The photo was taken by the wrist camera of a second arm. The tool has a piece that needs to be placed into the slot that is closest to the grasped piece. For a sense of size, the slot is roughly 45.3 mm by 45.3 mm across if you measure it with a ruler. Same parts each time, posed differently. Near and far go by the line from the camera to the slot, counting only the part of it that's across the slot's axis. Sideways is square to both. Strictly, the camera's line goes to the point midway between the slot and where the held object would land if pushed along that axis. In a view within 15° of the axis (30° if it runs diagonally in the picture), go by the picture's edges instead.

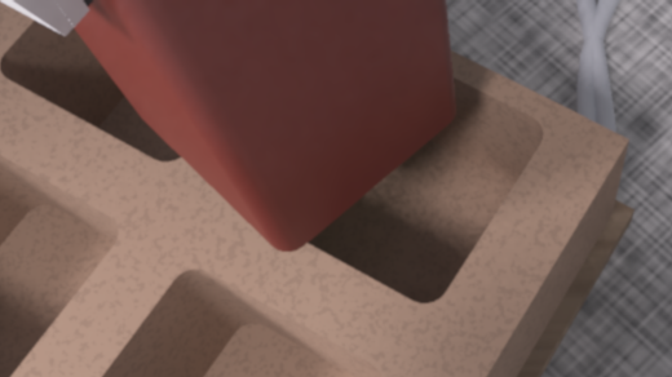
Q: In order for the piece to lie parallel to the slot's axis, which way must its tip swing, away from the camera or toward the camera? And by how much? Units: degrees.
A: 0 degrees
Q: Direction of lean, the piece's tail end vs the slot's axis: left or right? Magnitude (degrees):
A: Right, 2 degrees
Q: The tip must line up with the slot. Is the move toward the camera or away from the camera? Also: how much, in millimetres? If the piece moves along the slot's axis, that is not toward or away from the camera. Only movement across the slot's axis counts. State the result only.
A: Toward, 12.5 mm
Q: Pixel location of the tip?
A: (299, 109)

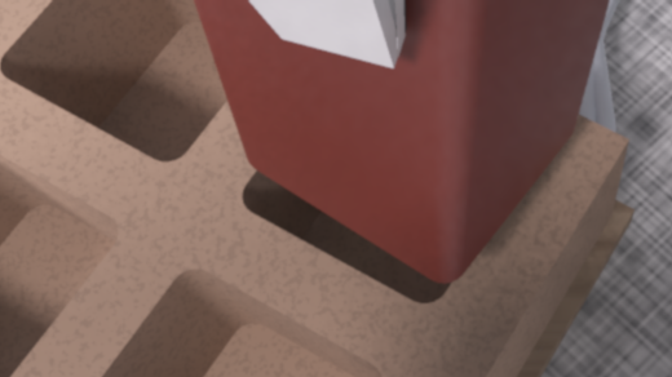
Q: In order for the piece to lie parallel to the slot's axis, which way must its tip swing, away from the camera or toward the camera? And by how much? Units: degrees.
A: Away, 4 degrees
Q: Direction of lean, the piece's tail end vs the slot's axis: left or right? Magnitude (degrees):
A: Right, 8 degrees
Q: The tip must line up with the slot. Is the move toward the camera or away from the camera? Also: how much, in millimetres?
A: Away, 4.5 mm
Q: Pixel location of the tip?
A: (417, 139)

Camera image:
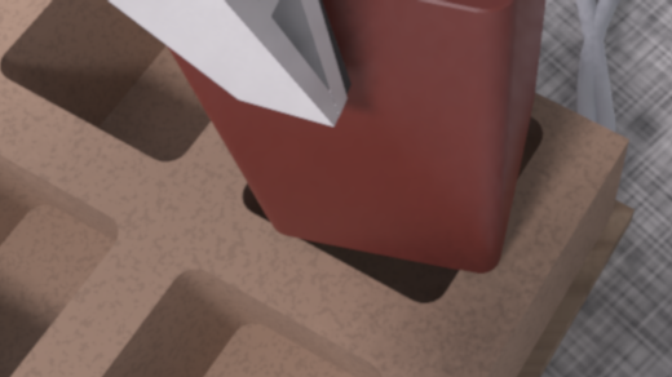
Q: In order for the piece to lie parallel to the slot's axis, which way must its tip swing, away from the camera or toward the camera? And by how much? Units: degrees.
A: Toward, 1 degree
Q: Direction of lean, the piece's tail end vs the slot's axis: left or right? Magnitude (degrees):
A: Right, 3 degrees
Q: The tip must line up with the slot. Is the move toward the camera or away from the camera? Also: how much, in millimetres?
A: Toward, 0.5 mm
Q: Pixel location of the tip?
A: (408, 153)

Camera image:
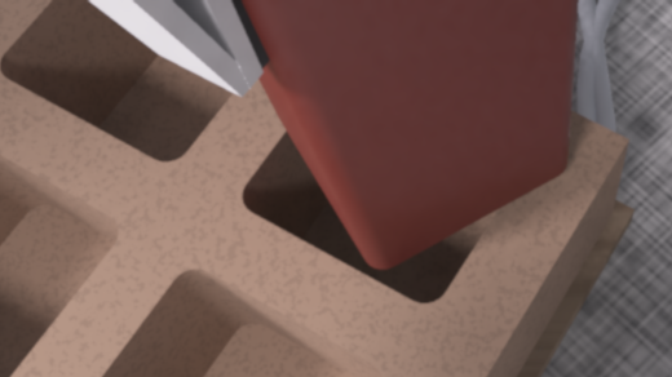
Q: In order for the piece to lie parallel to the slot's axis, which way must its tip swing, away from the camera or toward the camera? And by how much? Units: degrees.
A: Away, 2 degrees
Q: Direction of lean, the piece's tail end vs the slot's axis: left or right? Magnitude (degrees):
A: 0 degrees
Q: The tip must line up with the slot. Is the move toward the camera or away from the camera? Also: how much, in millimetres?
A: Toward, 3.4 mm
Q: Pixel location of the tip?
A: (421, 136)

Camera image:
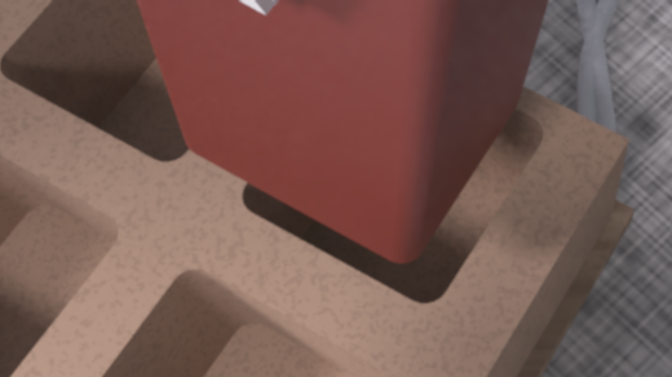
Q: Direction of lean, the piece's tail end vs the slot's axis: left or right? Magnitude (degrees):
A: Right, 12 degrees
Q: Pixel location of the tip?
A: (362, 116)

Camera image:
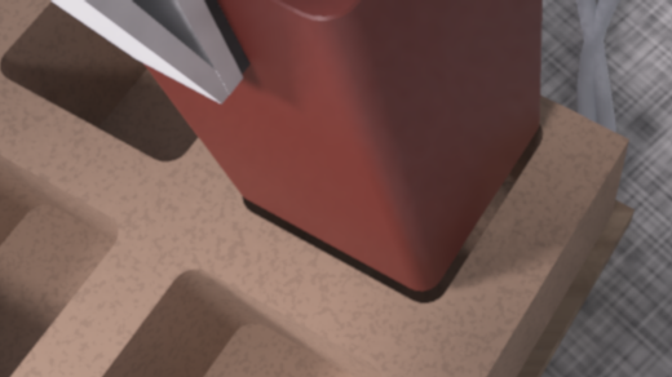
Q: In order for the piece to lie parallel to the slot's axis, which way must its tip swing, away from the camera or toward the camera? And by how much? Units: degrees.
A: 0 degrees
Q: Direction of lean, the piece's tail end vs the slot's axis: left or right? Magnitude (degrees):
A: 0 degrees
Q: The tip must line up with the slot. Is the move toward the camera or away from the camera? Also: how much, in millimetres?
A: 0.0 mm
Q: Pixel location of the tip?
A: (391, 151)

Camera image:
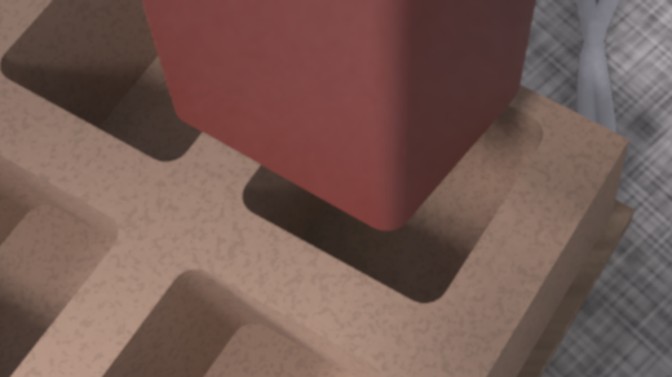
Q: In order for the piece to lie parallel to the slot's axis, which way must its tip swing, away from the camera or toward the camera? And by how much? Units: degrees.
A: Away, 10 degrees
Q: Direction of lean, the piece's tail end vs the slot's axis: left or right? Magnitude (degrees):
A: Right, 13 degrees
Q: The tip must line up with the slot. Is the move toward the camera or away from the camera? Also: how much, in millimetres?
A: Toward, 3.0 mm
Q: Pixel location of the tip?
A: (357, 97)
